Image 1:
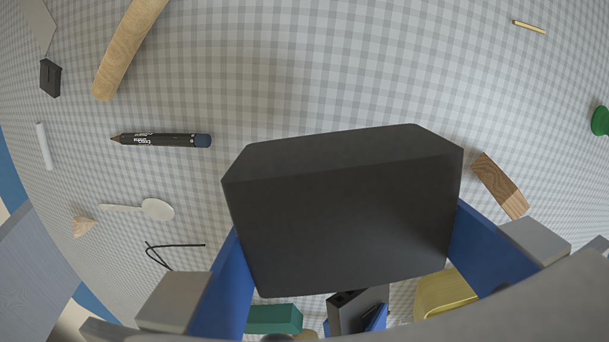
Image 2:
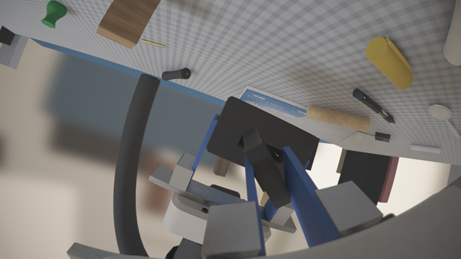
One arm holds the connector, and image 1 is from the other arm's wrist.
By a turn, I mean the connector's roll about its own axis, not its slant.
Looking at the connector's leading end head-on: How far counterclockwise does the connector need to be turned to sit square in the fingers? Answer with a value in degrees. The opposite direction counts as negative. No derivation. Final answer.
20
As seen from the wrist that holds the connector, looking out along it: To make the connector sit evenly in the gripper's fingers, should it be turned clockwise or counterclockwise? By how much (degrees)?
clockwise, 20°
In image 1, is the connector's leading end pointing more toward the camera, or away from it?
toward
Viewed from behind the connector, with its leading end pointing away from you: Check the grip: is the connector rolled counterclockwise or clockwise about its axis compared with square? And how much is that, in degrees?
counterclockwise, 20°
